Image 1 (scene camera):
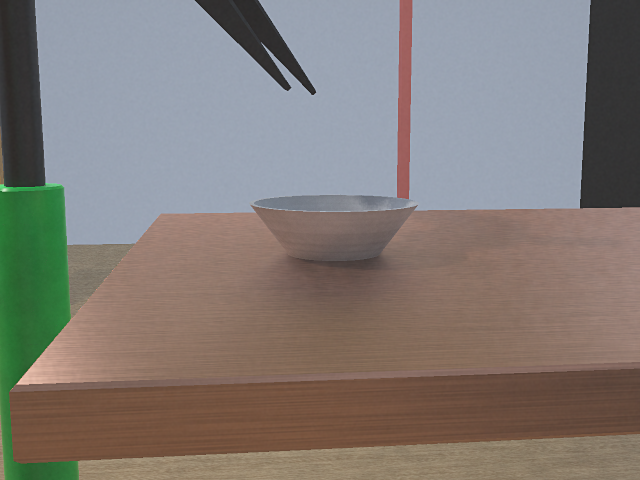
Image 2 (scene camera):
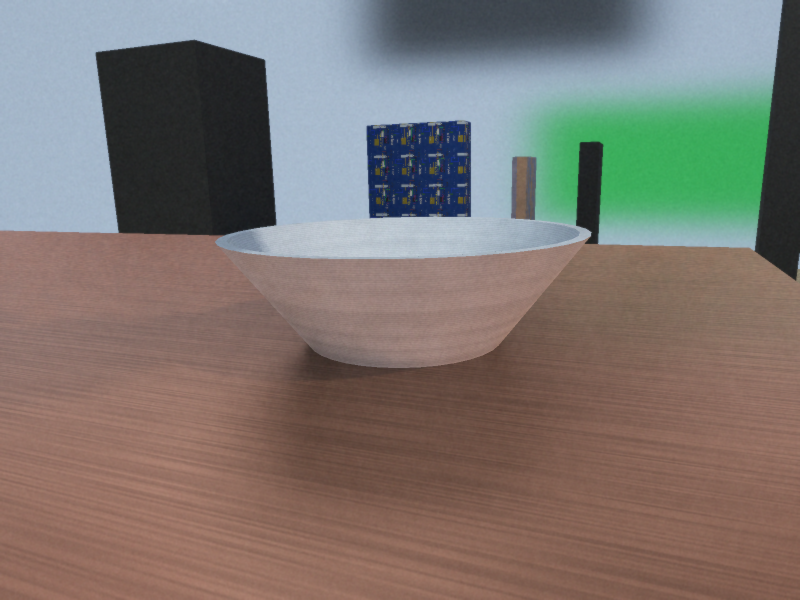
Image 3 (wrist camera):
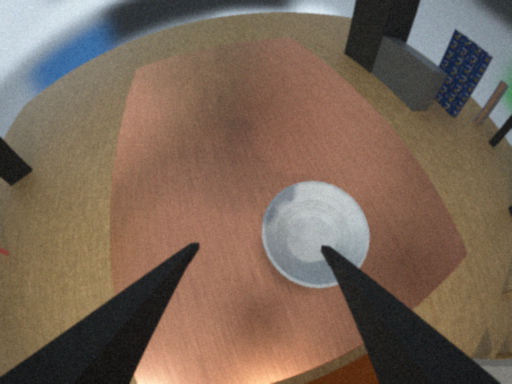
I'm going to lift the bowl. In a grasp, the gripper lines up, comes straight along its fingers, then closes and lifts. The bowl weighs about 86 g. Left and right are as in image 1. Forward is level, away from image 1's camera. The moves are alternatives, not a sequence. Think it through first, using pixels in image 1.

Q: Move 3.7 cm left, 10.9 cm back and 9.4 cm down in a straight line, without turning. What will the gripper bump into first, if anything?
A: Path of the gripper's tip: (302, 91) to (243, 225)
Height above the table: 11.9 cm to 2.5 cm
After 13.8 cm, a finger hits the bowl at (258, 201).
Answer: The bowl

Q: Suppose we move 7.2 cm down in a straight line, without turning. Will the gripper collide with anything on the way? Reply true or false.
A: Path of the gripper's tip: (302, 91) to (302, 181)
Height above the table: 11.9 cm to 4.7 cm
Nothing is in the way.
Answer: false

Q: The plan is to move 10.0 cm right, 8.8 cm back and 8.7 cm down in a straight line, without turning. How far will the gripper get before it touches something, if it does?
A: Path of the gripper's tip: (302, 91) to (441, 211)
Height above the table: 11.9 cm to 3.2 cm
Nothing is in the way.
Answer: All the way

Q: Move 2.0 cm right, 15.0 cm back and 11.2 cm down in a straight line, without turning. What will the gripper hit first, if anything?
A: Path of the gripper's tip: (302, 91) to (329, 263)
Height above the table: 11.9 cm to 0.7 cm
After 18.0 cm, a finger hits the bowl at (337, 245).
Answer: The bowl
